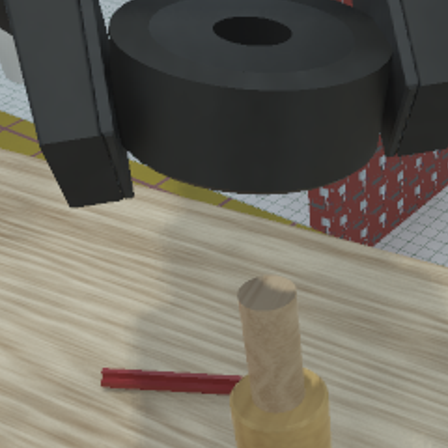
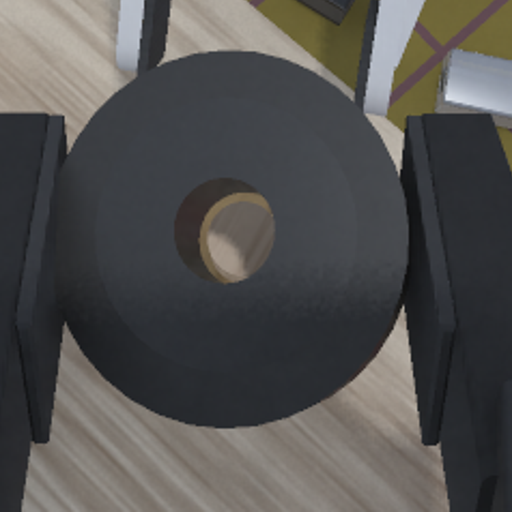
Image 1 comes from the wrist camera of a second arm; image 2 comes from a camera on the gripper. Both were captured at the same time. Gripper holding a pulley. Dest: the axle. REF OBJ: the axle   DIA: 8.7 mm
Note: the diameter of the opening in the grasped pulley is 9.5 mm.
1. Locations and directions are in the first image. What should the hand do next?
Tilt the pulley's rear end 9.2° left, pivoting on its leading end. Move the pulley 1.8 mm to the near side. Then slide it straight on.
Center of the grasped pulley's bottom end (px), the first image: (247, 131)
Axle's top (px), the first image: (266, 292)
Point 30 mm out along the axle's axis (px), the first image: (243, 95)
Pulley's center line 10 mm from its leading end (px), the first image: (251, 53)
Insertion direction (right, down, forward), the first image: [0.08, 0.70, 0.71]
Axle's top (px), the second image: (243, 238)
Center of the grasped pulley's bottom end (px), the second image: (245, 239)
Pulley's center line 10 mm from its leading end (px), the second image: (228, 232)
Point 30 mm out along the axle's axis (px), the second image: (245, 216)
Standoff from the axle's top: 24.3 mm
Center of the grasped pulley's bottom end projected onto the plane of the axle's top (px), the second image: (243, 254)
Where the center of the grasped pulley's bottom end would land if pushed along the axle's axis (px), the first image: (265, 285)
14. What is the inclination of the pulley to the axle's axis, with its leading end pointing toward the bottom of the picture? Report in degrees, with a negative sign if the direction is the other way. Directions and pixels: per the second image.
+0.1
